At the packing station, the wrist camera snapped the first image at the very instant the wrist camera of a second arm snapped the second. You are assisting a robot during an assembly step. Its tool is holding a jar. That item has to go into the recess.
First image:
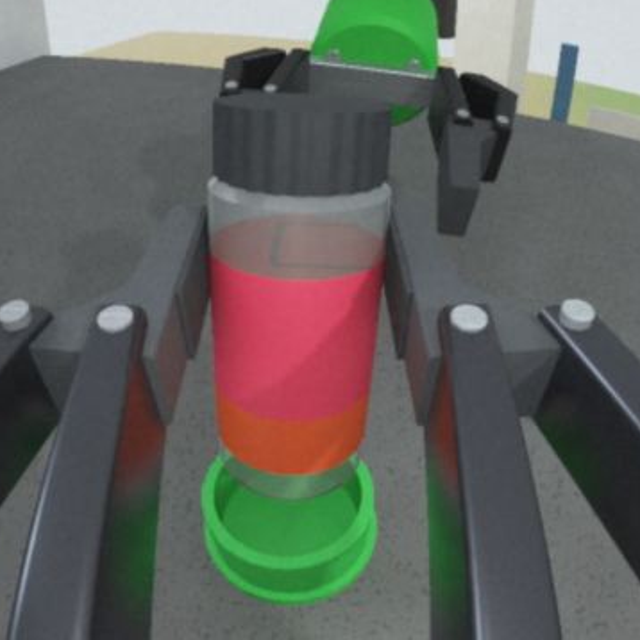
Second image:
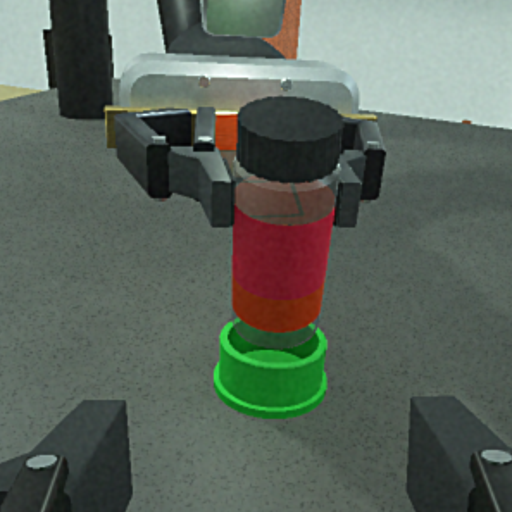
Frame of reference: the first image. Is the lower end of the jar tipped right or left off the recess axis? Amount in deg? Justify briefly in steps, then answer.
Lower end at [290, 454]
50 mm back along its center line: [297, 245]
If it were straight, that would be at [280, 275]
The difference has a component of 20.4 px right
At about 6.01 px/mm, that's 20.4 / 6.01 = 3.4 mm
Its back end leans asin(3.4 / 50) = 4° that way, so its lower end points left
Final answer: Left, 4 degrees
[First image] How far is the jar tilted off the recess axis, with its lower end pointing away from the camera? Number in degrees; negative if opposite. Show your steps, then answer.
If it were straight, the jar would be seen about 34° from end-on
It's seen about 46° from end-on
Its back end leans 46 - 34 = 12° away from the camera, so its lower end points toward the camera
Final answer: -12
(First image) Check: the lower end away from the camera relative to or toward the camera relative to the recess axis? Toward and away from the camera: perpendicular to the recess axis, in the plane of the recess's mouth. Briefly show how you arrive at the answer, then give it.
The first image: lower end at [290, 454], recess at [287, 491]
The second image: lower end at [274, 322], recess at [273, 337]
Let g be the gap along the axis, d the offset away from the first image's camera, and s the offset to the right in the first image
s ≈ 1.4 mm
In the first image it looks 8.3 mm out along the axis: 0.5 g + 0.87 d - 0.01 s = 8.3
In the second image it looks 5.4 mm out along the axis: 0.86 g - 0.49 d - 0.16 s = 5.4
Solving: g = 9.0 mm, d = 4.4 mm
Final answer: Away
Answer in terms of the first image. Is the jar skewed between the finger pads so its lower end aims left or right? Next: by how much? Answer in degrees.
Left, 3 degrees
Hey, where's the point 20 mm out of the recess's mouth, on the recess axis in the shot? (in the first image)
[283, 443]
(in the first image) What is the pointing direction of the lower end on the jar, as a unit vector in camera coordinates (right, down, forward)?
[-0.05, 0.95, 0.31]
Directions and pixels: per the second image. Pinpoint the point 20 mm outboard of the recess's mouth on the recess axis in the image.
[277, 289]
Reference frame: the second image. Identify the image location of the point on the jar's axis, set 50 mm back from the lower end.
[284, 198]
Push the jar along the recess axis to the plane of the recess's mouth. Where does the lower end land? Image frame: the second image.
[273, 344]
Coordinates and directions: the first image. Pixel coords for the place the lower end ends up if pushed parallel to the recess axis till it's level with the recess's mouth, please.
[292, 475]
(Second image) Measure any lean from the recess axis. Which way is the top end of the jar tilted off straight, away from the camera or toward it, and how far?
Toward the camera, 12 degrees
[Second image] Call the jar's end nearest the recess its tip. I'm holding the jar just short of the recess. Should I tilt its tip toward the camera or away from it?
Toward the camera.
